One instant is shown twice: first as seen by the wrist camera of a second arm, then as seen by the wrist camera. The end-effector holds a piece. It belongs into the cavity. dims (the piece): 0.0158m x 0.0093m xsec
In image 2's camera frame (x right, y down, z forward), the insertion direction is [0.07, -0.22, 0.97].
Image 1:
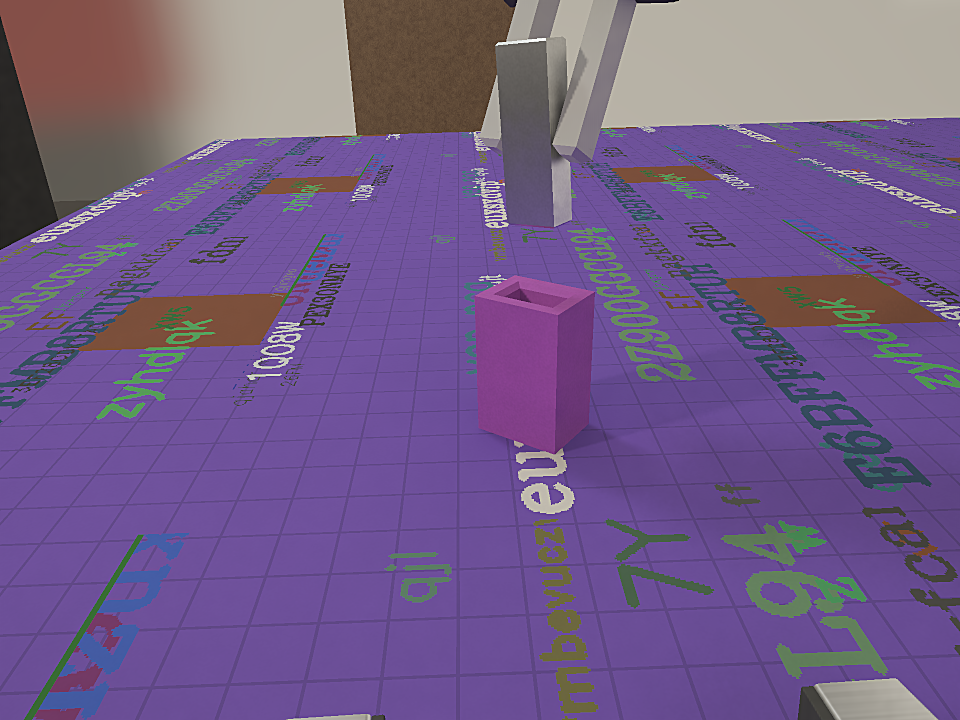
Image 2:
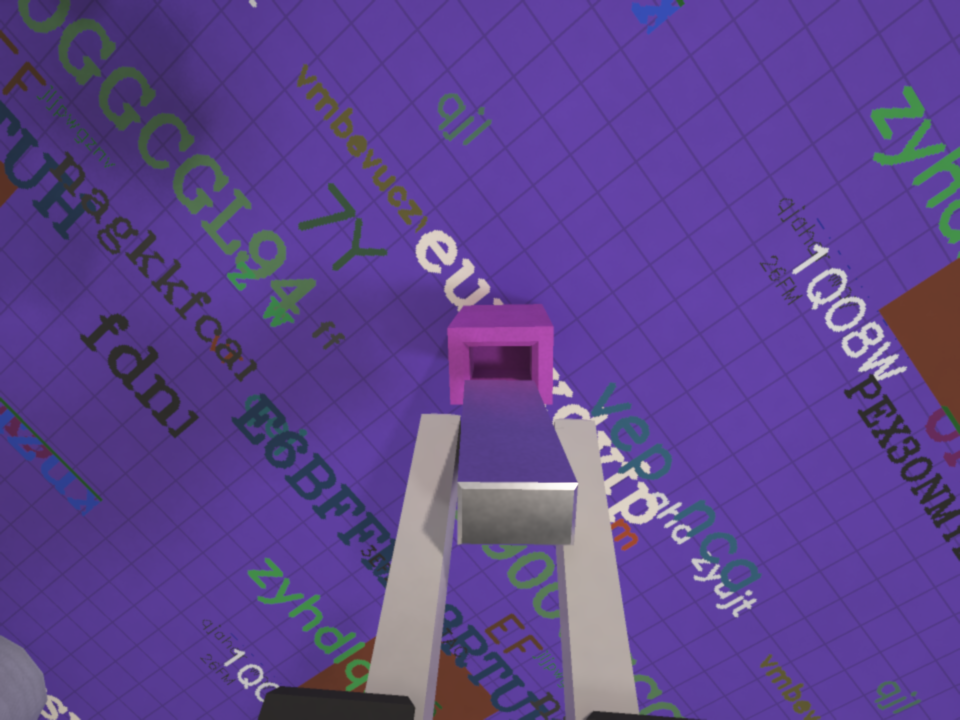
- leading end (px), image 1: (539, 223)
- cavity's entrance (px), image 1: (534, 293)
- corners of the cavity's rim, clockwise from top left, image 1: (500, 293), (520, 283), (569, 293), (550, 305)
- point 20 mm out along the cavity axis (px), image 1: (535, 227)
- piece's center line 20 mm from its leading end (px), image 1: (535, 151)
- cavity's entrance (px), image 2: (500, 366)
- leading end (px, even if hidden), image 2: (498, 398)
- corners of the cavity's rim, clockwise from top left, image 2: (468, 347), (532, 347), (532, 385), (469, 385)
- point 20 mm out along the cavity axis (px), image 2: (498, 389)
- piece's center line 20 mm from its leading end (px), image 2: (504, 433)
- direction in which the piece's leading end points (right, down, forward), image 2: [0.00, -0.22, 0.97]
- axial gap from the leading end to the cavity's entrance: 21 mm
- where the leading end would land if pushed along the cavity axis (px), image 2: (500, 374)
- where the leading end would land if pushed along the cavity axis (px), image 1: (538, 291)
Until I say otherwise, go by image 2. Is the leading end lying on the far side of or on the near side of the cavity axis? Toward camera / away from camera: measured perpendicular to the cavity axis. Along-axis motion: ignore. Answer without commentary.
far side
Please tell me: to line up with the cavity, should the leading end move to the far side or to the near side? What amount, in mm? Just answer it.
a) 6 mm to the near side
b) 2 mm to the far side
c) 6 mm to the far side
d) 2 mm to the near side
d
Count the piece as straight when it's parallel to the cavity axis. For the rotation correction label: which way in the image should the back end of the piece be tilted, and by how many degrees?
Left, 4°
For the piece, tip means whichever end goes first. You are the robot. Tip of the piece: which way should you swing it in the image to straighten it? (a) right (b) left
a
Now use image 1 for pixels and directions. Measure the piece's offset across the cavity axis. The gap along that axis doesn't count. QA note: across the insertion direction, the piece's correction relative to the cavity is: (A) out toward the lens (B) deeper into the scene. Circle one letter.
A
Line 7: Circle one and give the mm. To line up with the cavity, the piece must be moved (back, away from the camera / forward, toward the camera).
Forward, toward the camera, 2 mm
